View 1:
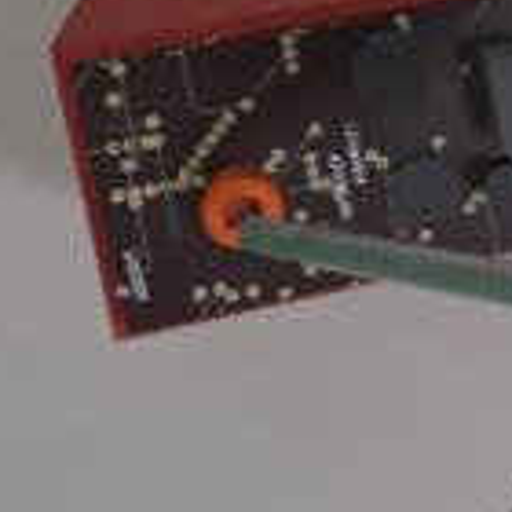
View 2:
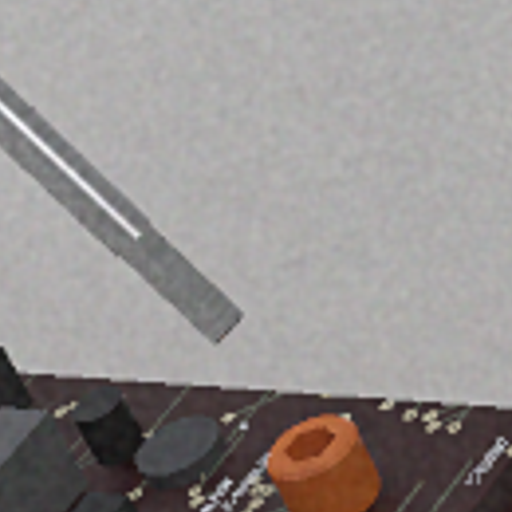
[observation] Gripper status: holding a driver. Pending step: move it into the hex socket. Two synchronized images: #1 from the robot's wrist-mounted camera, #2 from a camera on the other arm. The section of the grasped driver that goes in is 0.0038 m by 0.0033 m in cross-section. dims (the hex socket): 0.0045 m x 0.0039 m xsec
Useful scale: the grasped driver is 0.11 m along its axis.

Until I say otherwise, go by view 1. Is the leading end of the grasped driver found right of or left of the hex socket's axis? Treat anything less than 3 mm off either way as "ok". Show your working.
Tip at (252, 233), hex socket at (243, 213)
Gap along the axis ≈ 12.3 mm
Pushed straight in, it lands at (251, 200)
Its miss has a component of 8.6 px right
Scale that way ≈ 10.55 px/mm
Offset = 8.6 / 10.55 = 0.8 mm
Final answer: ok
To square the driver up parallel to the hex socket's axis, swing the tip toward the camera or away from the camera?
Toward
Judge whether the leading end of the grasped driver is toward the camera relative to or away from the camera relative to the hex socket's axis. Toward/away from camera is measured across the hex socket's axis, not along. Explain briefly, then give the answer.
View 1: tip at (252, 233), hex socket at (243, 213)
View 2: tip at (230, 330), hex socket at (309, 444)
Let g be the gap along the axis, d the offset away from view 1's camera, and s the offset to the right in view 1
s ≈ 0.8 mm
In view 1 it looks 1.9 mm out along the axis: 0.26 g + 0.96 d - 0.01 s = 1.9
In view 2 it looks 10.4 mm out along the axis: 0.85 g + 0.27 d + 0.45 s = 10.4
Solving: g = 12.2 mm, d = -1.3 mm
Final answer: Toward
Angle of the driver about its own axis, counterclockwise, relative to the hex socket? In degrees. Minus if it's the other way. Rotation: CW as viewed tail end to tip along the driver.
-5
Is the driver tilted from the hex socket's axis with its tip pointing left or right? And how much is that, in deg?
30° left
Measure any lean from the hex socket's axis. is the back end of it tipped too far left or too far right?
right
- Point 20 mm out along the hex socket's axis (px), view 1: (243, 271)
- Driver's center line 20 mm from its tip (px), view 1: (373, 257)
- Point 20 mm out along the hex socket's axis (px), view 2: (208, 239)
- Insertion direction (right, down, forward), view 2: [0.43, 0.70, 0.58]
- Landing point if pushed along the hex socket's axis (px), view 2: (291, 453)
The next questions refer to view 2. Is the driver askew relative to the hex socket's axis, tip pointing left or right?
Right
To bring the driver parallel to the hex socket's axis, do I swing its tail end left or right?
Right
